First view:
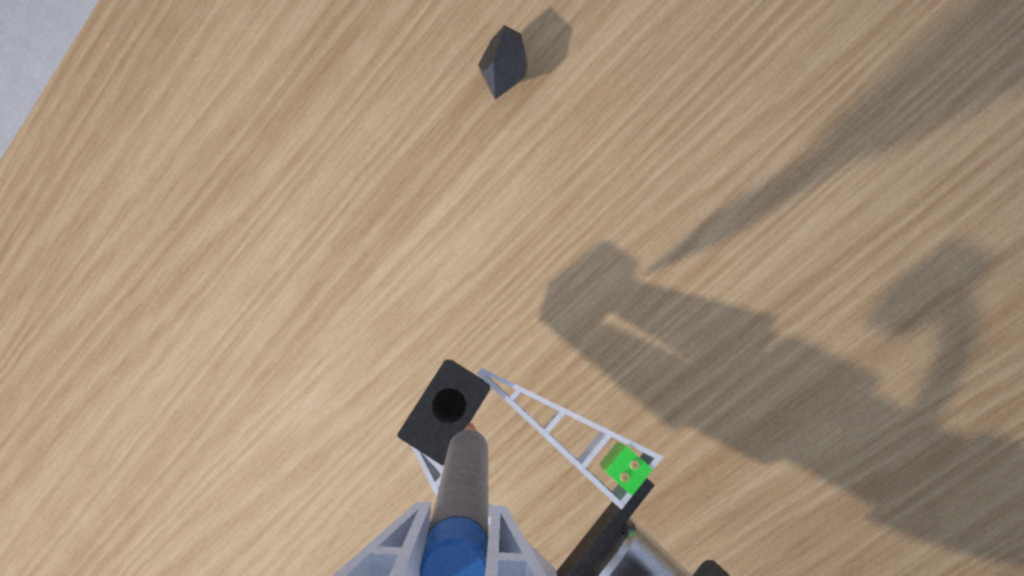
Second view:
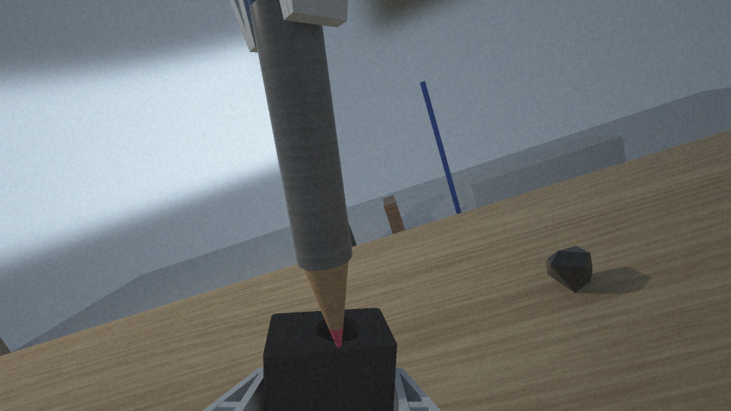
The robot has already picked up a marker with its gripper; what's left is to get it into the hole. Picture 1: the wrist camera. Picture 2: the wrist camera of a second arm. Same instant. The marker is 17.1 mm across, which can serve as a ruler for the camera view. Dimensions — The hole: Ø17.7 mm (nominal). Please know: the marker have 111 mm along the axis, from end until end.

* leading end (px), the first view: [471, 424]
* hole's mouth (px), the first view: [449, 405]
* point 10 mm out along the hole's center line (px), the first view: [447, 407]
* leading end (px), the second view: [339, 345]
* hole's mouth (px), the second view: [339, 328]
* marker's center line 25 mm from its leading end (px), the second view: [328, 278]
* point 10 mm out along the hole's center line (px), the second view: [339, 303]
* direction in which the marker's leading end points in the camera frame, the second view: [0.11, 0.96, 0.26]
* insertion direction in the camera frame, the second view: [-0.03, 0.99, 0.16]
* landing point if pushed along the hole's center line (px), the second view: [338, 352]
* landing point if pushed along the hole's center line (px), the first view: [471, 423]
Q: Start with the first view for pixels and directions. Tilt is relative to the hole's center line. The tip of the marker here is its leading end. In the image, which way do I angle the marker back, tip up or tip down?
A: Tip down
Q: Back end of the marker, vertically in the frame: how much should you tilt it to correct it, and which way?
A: 10°, up
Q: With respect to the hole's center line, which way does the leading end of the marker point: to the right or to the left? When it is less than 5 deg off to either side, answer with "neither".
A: neither
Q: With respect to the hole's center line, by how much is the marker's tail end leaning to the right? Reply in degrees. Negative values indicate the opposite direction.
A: -1
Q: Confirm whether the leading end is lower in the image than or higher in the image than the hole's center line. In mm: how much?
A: lower, 9 mm
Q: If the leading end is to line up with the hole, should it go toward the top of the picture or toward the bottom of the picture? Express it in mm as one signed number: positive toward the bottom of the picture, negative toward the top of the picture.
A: -9
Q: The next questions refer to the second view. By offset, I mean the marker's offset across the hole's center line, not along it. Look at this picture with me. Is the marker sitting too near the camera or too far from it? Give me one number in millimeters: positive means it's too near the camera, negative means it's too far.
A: +15 mm
